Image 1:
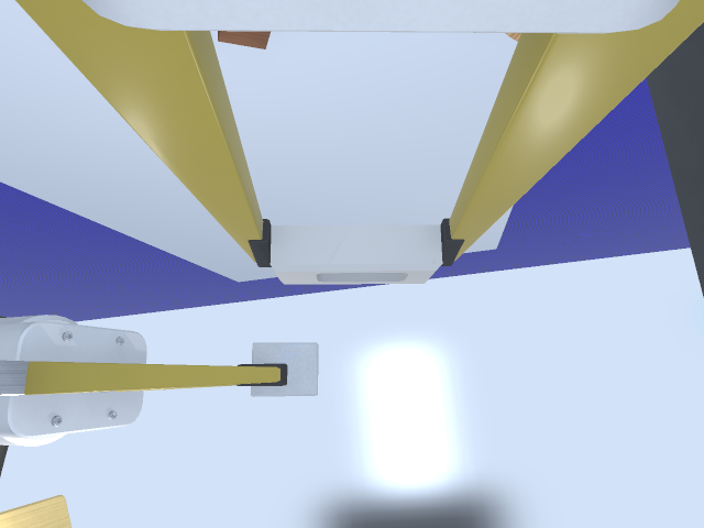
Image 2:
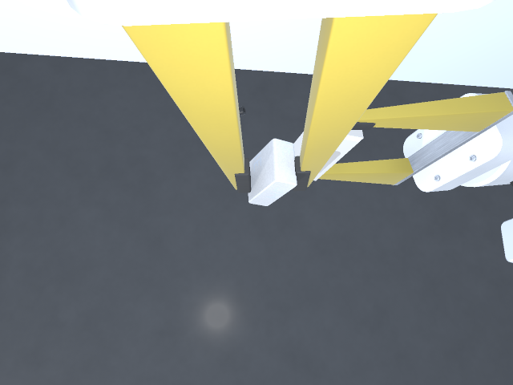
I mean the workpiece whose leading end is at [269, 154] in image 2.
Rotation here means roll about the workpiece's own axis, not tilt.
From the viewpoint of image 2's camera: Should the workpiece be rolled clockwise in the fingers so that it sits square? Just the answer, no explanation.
No
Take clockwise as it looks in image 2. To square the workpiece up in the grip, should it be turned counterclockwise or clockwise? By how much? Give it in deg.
Counterclockwise, 29 degrees
